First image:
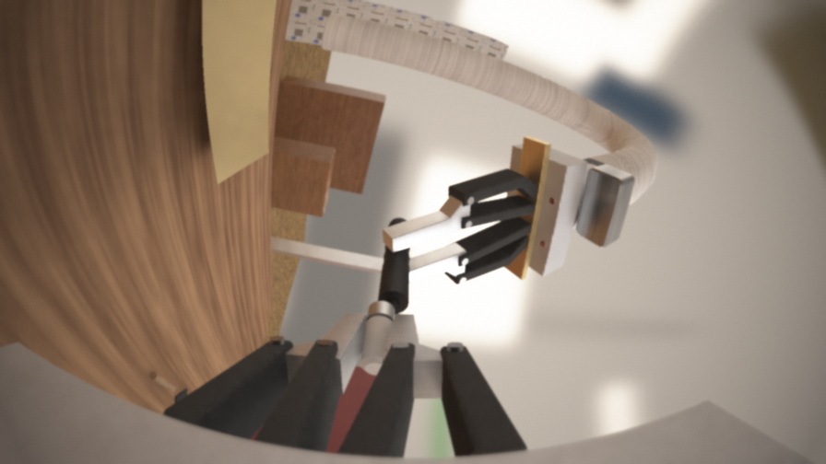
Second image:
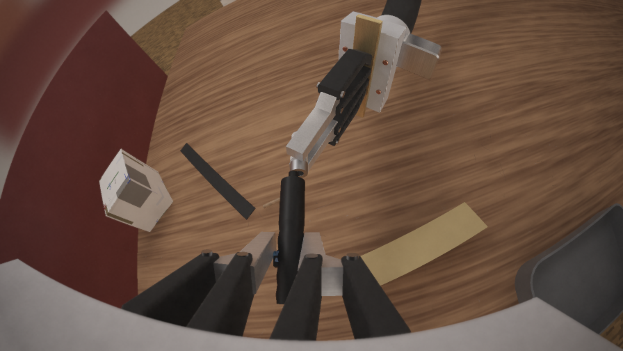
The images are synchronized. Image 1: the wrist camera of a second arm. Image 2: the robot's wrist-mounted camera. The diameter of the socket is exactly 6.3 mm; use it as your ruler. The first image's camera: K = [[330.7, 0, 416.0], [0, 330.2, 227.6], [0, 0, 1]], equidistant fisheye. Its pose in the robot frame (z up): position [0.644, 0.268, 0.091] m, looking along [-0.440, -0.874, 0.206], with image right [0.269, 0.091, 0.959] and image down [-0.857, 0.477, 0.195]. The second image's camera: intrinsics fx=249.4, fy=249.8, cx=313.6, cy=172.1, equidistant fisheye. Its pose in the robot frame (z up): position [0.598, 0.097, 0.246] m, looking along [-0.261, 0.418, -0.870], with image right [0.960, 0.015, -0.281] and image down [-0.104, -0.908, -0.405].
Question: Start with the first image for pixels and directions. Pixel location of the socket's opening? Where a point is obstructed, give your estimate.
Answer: (381,310)
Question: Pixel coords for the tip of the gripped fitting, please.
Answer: (392,312)
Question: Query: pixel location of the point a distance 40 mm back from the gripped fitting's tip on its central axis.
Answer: (396,260)
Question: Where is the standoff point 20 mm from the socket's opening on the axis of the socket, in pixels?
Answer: (384,281)
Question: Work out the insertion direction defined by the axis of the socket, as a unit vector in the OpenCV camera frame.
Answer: [0.01, 0.50, -0.87]
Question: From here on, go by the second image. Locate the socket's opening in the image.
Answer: (298,173)
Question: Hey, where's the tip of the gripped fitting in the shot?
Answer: (293,172)
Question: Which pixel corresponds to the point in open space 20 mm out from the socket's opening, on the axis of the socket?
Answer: (297,203)
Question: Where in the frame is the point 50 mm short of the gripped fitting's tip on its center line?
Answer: (290,255)
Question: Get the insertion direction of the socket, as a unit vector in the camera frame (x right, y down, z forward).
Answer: [0.00, -0.87, 0.49]
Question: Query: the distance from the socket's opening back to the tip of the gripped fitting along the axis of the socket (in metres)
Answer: 0.0020 m
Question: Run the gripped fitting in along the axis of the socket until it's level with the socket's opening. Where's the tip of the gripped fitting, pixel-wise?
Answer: (293,169)
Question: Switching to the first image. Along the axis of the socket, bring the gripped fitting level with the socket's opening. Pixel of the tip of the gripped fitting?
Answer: (392,315)
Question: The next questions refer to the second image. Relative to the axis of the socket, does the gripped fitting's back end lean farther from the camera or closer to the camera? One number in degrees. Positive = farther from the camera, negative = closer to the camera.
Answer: 0
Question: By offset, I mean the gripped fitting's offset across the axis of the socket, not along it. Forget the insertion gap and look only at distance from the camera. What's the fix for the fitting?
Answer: Move it away from the camera.
